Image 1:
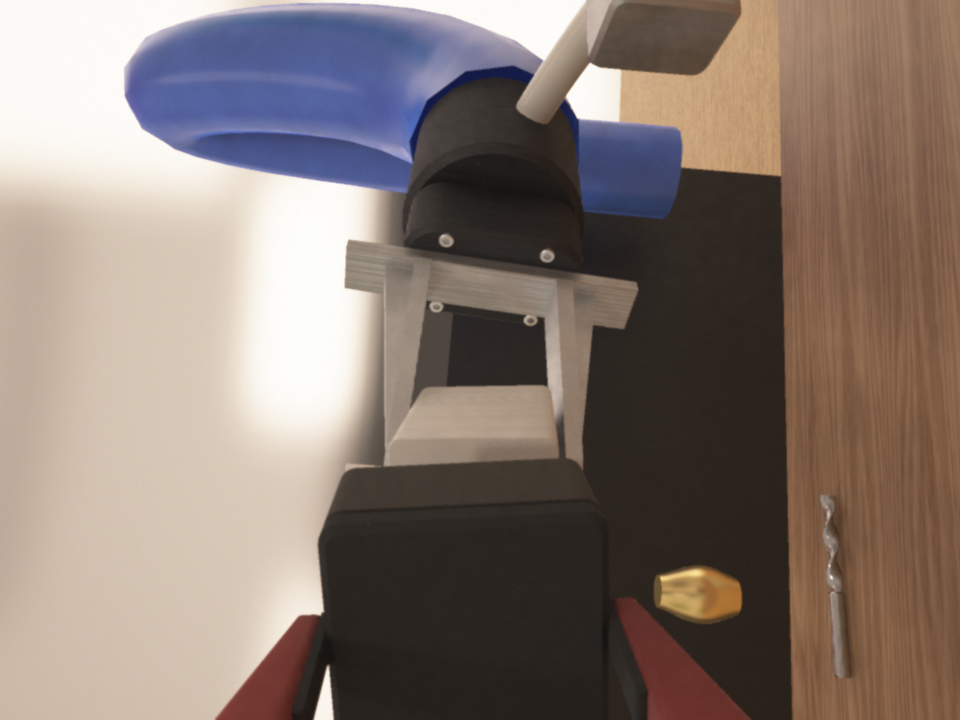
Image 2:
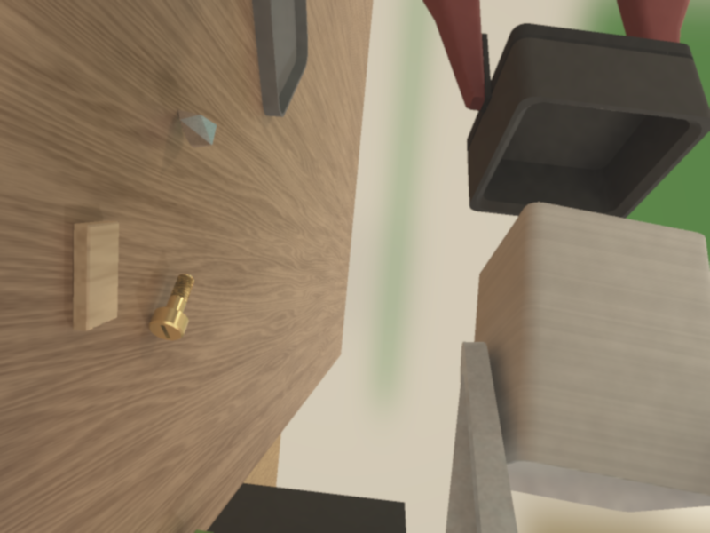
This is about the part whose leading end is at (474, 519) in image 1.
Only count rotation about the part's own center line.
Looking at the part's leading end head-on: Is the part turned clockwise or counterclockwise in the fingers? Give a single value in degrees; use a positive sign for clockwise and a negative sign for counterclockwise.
-10
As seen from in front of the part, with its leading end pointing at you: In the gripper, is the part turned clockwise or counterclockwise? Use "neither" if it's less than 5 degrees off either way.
Counterclockwise
